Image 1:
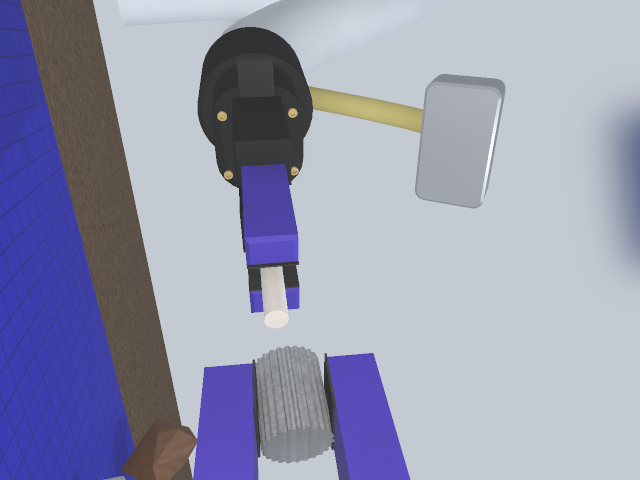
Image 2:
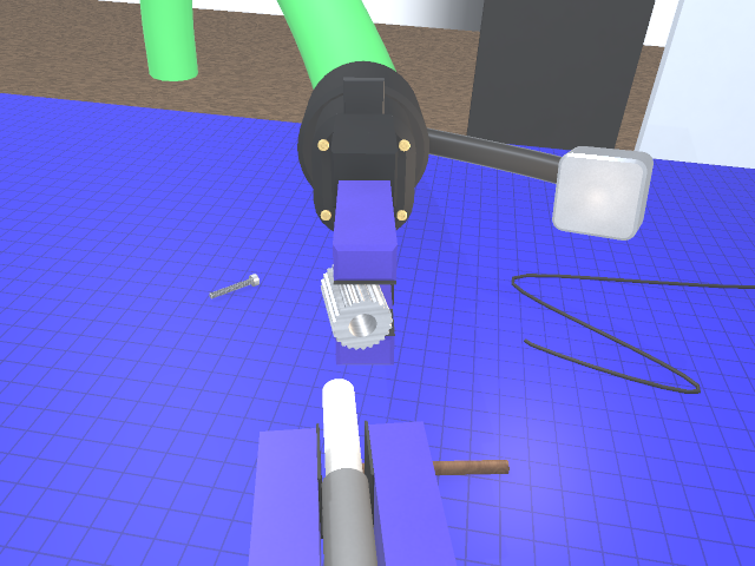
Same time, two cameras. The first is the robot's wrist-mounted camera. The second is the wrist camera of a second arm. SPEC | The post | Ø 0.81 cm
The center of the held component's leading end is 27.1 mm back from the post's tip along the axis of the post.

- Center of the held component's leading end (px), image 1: x=286, y=365
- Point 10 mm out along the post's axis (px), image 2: x=336, y=366

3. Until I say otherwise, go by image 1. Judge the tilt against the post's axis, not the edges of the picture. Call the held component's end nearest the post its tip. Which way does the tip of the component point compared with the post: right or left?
Left
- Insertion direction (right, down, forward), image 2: [0.10, 0.51, -0.85]
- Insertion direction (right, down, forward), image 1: [-0.14, -0.58, 0.80]
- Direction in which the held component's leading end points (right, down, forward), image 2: [0.22, 0.53, -0.82]
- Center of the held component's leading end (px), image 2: x=362, y=325
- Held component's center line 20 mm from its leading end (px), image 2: x=350, y=288
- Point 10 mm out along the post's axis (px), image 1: x=278, y=341
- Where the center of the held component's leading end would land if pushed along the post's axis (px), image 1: x=278, y=299

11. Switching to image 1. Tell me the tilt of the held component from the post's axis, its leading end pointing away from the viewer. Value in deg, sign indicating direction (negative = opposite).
-7

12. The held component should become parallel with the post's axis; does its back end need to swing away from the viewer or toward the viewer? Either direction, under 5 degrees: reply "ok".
Toward
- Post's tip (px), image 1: x=276, y=319
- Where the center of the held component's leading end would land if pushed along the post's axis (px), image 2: x=371, y=385

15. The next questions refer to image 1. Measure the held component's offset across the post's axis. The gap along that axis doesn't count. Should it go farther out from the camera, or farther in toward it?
Farther out from the camera, 8.5 mm.
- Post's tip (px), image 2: x=338, y=391

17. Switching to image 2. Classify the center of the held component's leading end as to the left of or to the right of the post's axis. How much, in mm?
Right, 8.6 mm

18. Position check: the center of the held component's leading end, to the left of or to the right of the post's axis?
Right
